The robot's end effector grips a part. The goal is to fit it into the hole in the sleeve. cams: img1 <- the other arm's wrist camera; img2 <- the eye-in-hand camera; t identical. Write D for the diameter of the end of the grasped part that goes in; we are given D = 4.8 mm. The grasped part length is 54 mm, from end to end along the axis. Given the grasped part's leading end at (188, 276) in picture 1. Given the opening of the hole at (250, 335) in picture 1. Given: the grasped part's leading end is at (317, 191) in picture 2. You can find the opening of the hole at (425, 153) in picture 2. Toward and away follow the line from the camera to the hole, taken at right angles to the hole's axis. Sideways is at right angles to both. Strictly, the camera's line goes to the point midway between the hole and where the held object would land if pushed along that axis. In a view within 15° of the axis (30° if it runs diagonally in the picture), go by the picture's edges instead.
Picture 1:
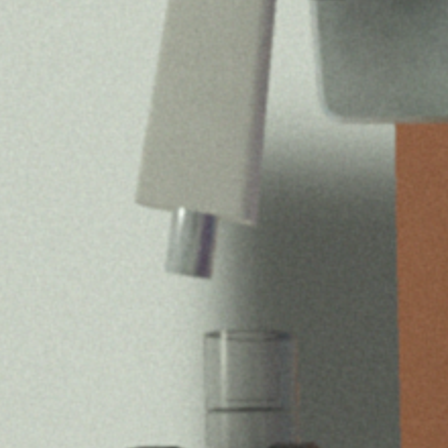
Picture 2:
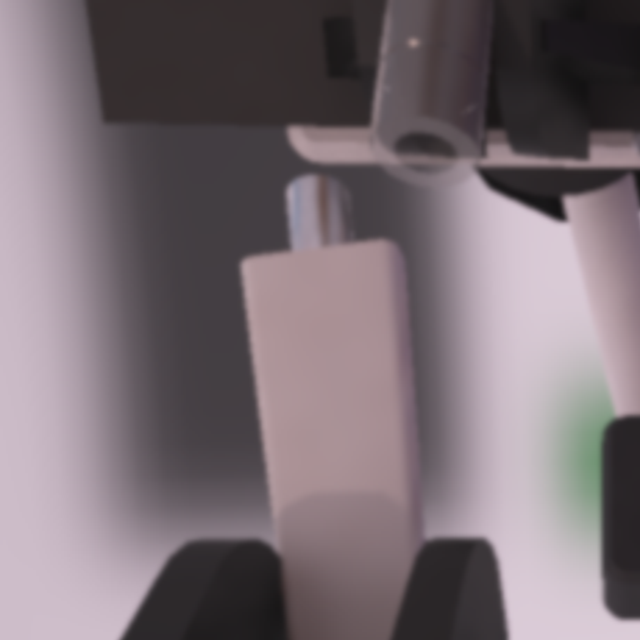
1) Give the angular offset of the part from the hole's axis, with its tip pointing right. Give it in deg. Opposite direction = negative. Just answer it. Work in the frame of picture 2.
-11
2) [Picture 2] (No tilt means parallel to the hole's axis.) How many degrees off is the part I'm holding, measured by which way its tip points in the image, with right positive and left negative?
-11°
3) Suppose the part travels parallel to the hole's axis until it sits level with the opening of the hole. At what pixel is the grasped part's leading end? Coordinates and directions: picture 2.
(327, 123)
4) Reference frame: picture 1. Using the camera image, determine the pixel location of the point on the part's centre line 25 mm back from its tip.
(218, 41)
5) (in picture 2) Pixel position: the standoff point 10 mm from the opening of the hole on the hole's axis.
(415, 248)
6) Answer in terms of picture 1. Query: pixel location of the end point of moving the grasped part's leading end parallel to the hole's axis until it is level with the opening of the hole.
(189, 340)
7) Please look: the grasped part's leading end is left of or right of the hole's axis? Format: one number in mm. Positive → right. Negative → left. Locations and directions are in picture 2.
-8
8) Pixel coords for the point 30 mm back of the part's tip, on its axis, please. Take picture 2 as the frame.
(352, 536)
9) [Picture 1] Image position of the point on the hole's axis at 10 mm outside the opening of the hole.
(248, 240)
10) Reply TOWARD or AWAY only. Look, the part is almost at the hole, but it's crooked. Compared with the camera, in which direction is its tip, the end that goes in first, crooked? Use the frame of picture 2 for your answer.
TOWARD
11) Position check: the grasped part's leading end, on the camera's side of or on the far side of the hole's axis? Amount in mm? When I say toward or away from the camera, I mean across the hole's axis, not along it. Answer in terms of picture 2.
camera's side, 1 mm
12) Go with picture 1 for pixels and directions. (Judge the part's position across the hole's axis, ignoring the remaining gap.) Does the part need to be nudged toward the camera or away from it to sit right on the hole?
Toward it
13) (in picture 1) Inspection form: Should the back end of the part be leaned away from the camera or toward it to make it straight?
The back end should be leaned 8° away from the camera.
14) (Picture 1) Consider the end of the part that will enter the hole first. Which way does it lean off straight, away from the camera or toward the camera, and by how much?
Away from the camera, 8°
